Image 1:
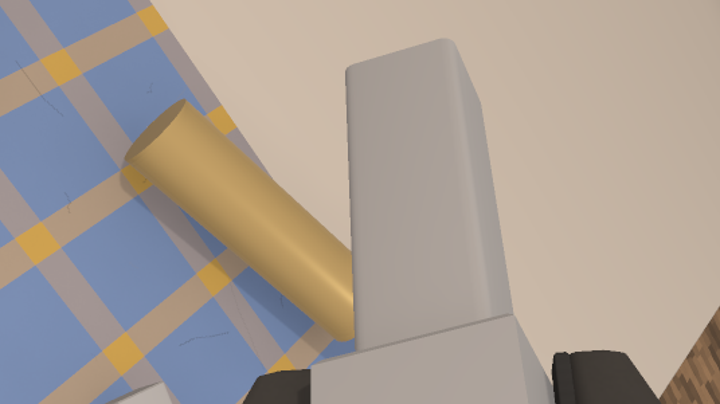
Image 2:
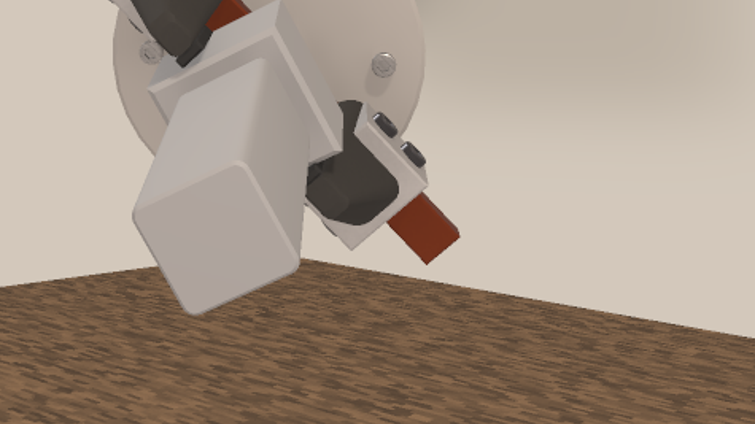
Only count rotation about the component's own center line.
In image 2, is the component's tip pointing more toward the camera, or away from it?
toward

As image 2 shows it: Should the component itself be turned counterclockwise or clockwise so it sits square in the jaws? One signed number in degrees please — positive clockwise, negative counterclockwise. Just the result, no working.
-16
